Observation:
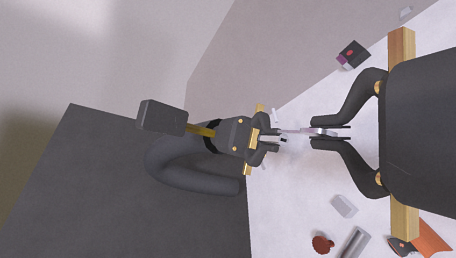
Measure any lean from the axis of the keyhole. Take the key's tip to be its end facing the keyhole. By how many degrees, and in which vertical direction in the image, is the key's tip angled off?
1.6° up
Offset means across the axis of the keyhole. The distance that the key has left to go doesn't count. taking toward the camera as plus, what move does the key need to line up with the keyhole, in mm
-8.8 mm
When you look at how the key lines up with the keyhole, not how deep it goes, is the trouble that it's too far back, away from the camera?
No
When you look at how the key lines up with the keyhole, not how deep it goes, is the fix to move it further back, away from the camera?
Yes
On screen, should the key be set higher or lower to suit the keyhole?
lower
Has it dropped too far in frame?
No
